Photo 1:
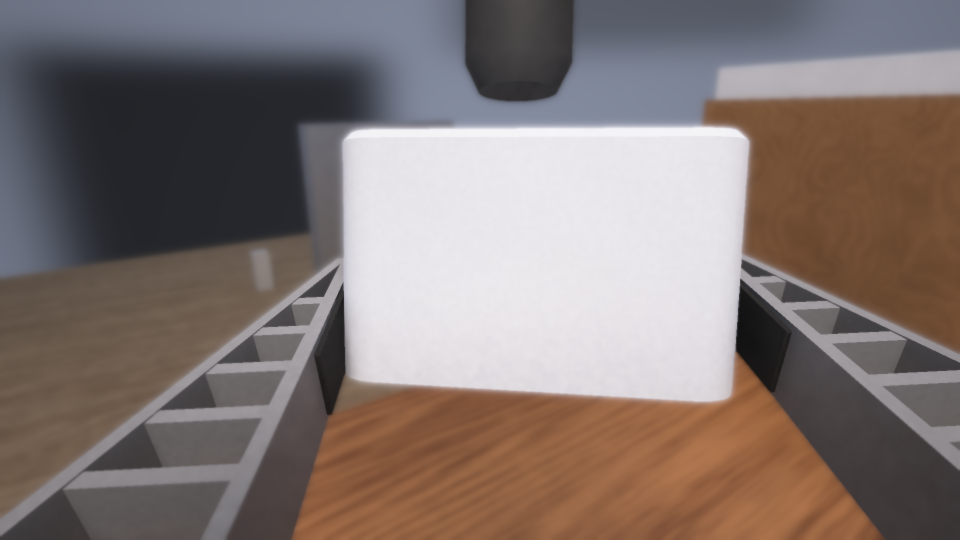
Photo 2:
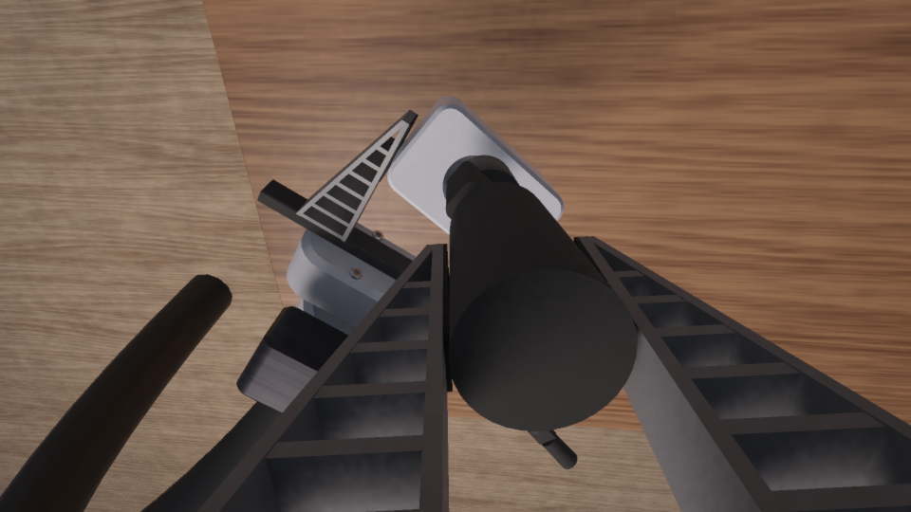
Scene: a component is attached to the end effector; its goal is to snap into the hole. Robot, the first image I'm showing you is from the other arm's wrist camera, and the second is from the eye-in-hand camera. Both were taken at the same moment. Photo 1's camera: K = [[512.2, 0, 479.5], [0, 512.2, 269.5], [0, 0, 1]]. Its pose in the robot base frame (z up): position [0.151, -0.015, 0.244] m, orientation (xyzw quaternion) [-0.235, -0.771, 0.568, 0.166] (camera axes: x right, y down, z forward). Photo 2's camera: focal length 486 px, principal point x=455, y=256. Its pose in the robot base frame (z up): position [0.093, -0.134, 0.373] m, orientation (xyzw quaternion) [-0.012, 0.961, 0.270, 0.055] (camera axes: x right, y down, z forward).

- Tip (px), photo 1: x=517, y=92
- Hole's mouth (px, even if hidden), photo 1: x=521, y=146
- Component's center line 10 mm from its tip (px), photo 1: x=518, y=24
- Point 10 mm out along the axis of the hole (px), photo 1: x=523, y=76
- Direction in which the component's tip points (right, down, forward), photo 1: [-0.01, 1.00, 0.08]
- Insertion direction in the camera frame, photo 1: [-0.02, 0.99, 0.10]
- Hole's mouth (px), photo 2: x=473, y=186
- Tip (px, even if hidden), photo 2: x=482, y=181
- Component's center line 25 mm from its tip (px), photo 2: x=490, y=206
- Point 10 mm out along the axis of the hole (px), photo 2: x=475, y=195
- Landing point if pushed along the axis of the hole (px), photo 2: x=480, y=174
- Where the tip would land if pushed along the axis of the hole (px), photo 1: x=516, y=149
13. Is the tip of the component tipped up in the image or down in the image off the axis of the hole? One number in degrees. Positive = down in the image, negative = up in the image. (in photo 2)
+1.1
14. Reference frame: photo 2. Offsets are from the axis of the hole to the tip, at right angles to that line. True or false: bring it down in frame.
True
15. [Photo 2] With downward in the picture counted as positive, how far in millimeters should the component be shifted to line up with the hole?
+3.6 mm
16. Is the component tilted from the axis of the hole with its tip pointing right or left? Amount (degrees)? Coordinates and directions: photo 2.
0.4° left
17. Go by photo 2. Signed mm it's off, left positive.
-1.8 mm
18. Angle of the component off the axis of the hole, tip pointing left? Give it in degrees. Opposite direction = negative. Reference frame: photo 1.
-0.4
